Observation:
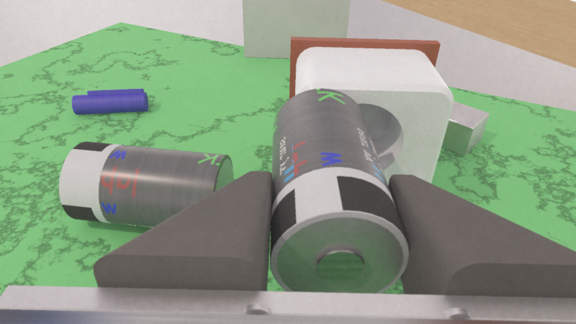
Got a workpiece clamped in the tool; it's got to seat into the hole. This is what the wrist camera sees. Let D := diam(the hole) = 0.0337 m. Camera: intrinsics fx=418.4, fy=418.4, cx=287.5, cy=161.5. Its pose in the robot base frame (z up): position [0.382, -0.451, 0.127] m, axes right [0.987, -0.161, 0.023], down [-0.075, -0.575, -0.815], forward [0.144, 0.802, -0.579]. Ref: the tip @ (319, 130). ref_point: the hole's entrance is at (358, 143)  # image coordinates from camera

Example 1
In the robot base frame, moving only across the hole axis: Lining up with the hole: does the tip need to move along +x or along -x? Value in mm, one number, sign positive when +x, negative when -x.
15
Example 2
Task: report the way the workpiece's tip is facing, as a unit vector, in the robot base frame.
[0.14, 0.99, 0.00]
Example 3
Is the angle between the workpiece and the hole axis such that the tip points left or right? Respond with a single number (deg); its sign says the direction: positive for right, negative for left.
-2
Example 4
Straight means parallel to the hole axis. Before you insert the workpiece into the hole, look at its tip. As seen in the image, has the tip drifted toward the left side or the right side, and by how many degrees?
The left side, 2 degrees
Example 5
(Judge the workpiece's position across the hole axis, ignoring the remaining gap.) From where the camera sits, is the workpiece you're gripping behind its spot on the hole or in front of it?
In front
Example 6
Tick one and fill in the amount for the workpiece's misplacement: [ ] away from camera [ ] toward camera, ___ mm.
Toward camera, 11 mm
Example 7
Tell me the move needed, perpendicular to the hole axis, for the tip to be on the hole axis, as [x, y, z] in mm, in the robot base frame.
[15.2, -2.7, -8.1]
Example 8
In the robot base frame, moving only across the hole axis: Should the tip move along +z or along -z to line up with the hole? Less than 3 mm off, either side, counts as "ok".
-z
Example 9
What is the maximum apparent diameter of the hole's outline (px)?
91
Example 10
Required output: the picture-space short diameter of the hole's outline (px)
74
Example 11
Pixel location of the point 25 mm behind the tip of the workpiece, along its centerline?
(325, 172)
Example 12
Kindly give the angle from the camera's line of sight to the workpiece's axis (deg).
32
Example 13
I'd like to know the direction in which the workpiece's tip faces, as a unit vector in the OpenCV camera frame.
[-0.02, -0.58, 0.81]
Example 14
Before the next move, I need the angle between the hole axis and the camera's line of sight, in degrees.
34
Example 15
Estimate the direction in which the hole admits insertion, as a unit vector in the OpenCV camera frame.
[0.01, -0.58, 0.82]
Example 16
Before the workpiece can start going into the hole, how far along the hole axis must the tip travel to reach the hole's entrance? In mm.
5 mm
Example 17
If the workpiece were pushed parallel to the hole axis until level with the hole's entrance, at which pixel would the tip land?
(318, 123)
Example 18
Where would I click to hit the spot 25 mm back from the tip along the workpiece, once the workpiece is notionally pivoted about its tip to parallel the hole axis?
(323, 172)
